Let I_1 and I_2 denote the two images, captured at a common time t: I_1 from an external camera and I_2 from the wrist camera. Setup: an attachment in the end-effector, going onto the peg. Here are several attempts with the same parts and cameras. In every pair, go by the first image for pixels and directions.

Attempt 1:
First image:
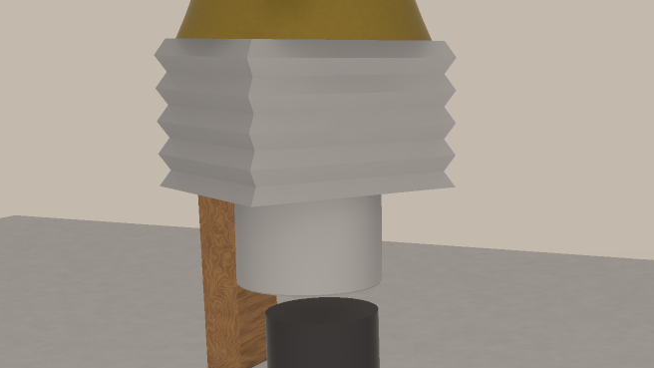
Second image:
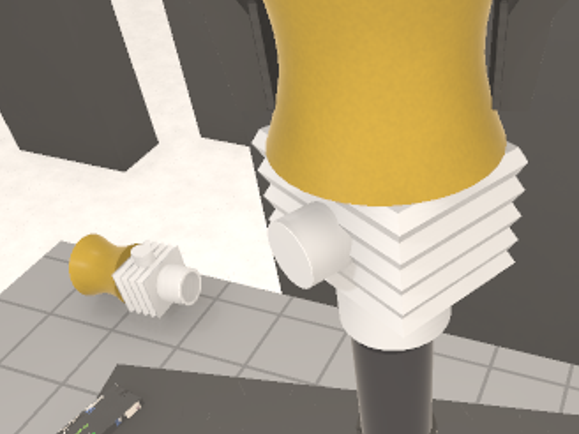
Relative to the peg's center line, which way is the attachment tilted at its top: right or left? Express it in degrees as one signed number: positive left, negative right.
-1
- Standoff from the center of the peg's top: 5.9 mm

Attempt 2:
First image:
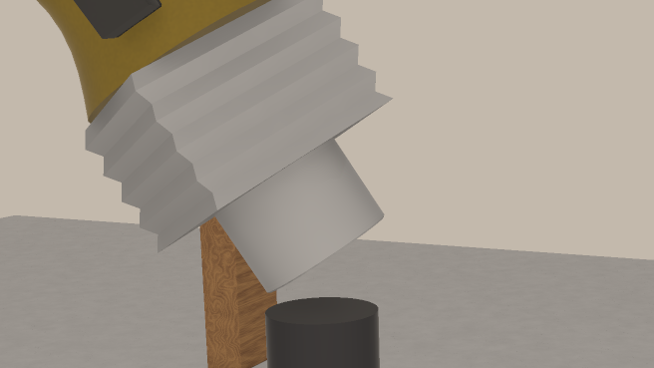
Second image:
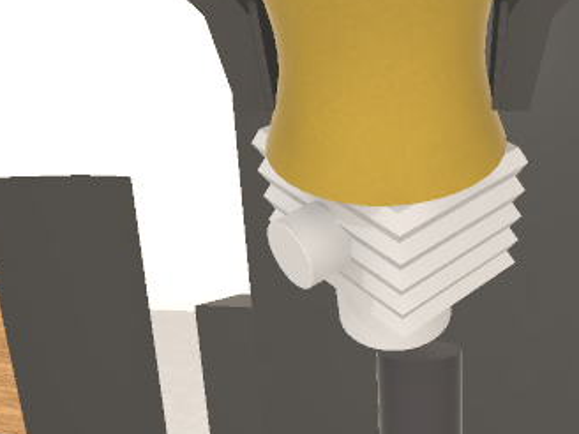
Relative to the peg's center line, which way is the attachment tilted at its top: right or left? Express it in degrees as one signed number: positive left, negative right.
32
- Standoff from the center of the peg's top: 9.8 mm
